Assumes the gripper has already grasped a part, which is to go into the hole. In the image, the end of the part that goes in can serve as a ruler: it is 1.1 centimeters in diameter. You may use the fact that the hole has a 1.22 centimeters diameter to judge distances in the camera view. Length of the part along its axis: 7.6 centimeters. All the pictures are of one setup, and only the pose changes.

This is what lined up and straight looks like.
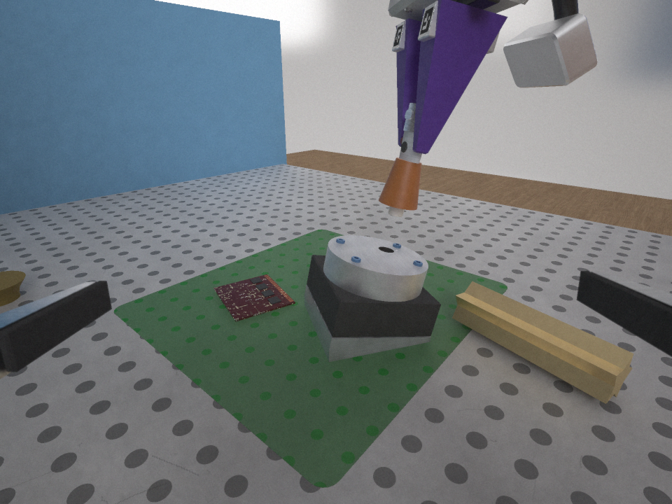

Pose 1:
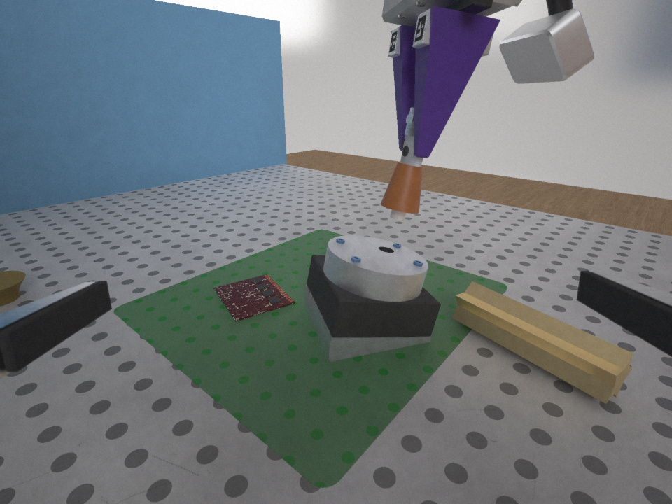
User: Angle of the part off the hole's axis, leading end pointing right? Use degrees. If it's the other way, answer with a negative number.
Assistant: 1
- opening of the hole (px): [386, 249]
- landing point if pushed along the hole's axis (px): [388, 250]

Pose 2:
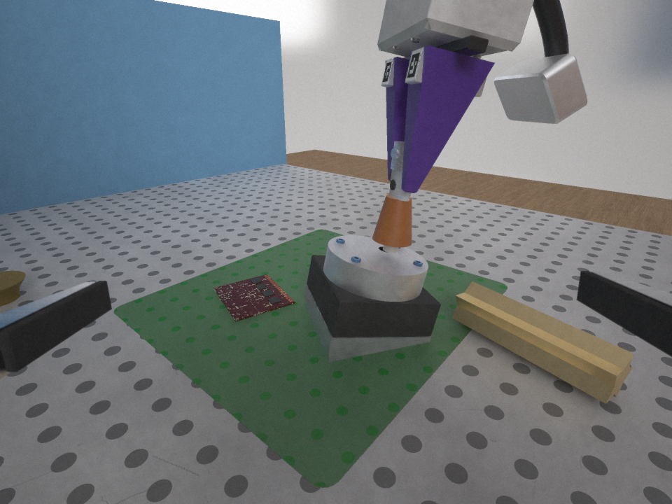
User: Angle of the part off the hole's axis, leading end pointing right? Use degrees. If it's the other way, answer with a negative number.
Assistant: 5
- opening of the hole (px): [386, 249]
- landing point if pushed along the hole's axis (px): [389, 254]
